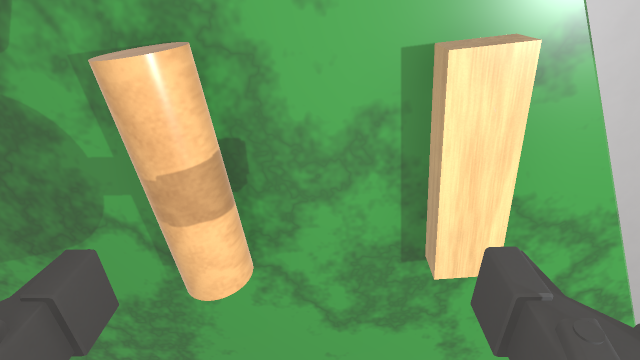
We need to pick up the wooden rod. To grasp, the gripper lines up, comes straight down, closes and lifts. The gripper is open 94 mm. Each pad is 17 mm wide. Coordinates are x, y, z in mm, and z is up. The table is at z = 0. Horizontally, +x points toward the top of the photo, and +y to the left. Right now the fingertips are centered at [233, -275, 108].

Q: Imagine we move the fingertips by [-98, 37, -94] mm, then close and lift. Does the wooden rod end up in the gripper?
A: No.

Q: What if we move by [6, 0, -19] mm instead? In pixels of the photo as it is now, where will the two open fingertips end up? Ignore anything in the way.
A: [139, 215] and [455, 213]

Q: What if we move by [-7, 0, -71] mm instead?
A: [201, 174] and [411, 172]

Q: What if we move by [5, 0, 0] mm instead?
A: [104, 264] and [481, 262]

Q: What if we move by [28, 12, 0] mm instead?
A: [17, 184] and [448, 179]
